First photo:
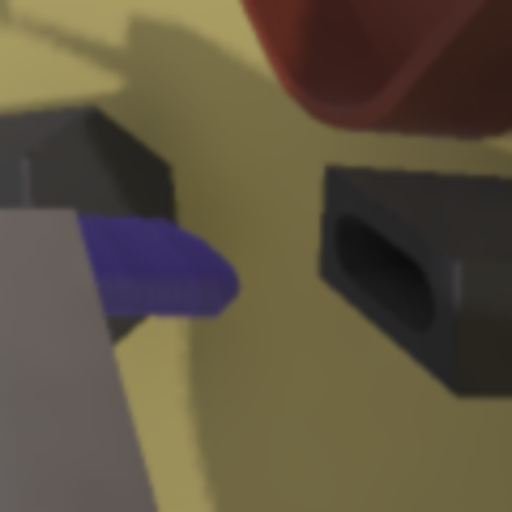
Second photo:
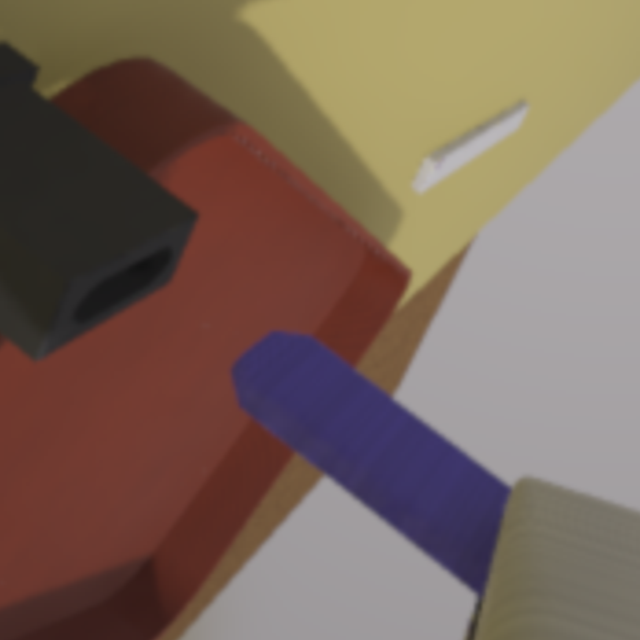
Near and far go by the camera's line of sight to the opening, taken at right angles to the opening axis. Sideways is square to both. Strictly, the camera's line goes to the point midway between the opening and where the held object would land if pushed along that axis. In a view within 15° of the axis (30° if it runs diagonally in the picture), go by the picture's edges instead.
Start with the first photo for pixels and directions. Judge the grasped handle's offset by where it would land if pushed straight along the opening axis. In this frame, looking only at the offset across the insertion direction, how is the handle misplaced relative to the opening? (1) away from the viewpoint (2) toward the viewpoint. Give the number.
1
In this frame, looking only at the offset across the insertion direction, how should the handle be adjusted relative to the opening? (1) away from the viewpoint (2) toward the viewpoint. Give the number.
2
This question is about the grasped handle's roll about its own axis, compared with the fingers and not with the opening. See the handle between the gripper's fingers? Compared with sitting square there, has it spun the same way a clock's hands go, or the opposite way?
It has spun the opposite way to a clock's hands, by 9.7°.
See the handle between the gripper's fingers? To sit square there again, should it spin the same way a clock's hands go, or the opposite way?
It should spin the same way as a clock's hands, by 9.7°.
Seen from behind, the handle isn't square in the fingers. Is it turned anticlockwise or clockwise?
anticlockwise
